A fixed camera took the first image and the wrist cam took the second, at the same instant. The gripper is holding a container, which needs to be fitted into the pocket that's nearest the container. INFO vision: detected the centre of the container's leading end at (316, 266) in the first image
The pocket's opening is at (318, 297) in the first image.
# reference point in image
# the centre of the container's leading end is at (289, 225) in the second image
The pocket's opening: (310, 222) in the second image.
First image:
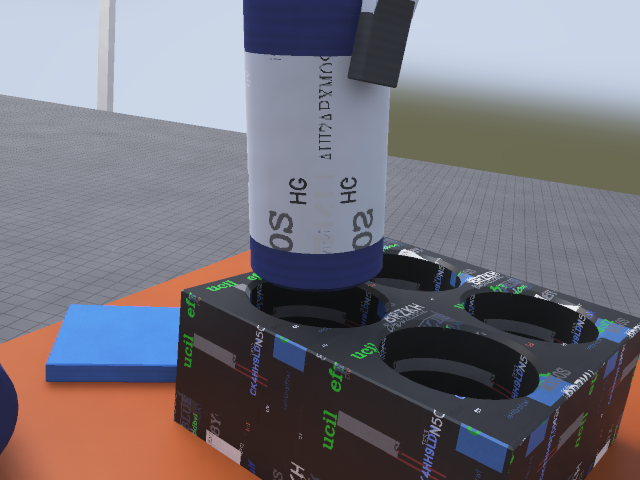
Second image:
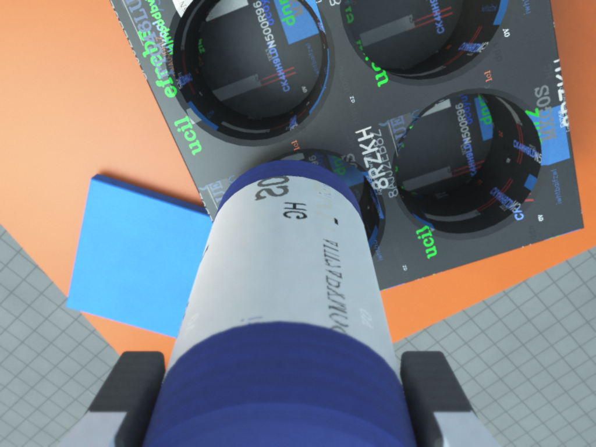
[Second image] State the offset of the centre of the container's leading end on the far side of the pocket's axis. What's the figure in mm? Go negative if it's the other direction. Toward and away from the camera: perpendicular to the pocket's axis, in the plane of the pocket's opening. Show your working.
The second image: leading end at (289, 225), pocket at (310, 222)
The first image: leading end at (316, 266), pocket at (318, 297)
Let g be the gap along the axis, d the offset away from the second image's camera, and s the offset to the right in the second image
s ≈ -8.4 mm
In the second image it looks 0.5 mm out along the axis: 0.38 g + 0.92 d + 0.05 s = 0.5
In the first image it looks 12.2 mm out along the axis: 0.93 g - 0.2 d - 0.3 s = 12.2
Solving: g = 9.8 mm, d = -3.0 mm
=> -3.0
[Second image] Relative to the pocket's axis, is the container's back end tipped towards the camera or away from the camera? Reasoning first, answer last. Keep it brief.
Leading end at (289, 225)
50 mm back along its center line: (286, 310)
If it were straight, that would be at (286, 292)
The difference has a component of 18.2 px away from the camera
At about 3.04 px/mm, that's 18.2 / 3.04 = 6.0 mm
Its back end leans asin(6.0 / 50) = 7° that way, so its leading end points towards the camera
=> Away
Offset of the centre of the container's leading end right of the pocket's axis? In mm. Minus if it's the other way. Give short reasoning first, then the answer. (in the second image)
Leading end at (289, 225), pocket at (310, 222)
Gap along the axis ≈ 9.8 mm
Pushed straight in, it lands at (289, 215)
Its miss has a component of 21.1 px left
Scale that way ≈ 2.52 px/mm
Offset = 21.1 / 2.52 = 8.4 mm
=> -8.4
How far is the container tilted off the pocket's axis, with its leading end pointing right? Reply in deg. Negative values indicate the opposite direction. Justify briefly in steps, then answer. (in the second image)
Leading end at (289, 225)
50 mm back along its center line: (286, 310)
If it were straight, that would be at (286, 292)
The difference has a component of 1.5 px left
At about 3.52 px/mm, that's 1.5 / 3.52 = 0.4 mm
Its back end leans asin(0.4 / 50) = 0° that way
=> 0
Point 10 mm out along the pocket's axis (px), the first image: (321, 273)
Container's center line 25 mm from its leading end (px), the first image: (316, 209)
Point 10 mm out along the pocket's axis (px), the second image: (311, 232)
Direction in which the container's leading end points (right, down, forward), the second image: [0.01, -0.49, 0.87]
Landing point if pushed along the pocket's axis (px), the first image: (313, 288)
